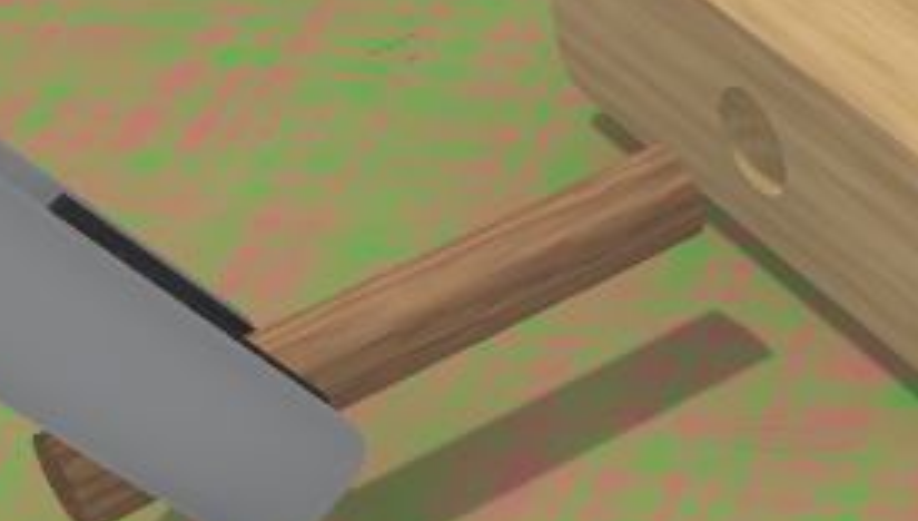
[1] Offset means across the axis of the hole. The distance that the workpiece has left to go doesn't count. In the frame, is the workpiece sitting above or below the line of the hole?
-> Below
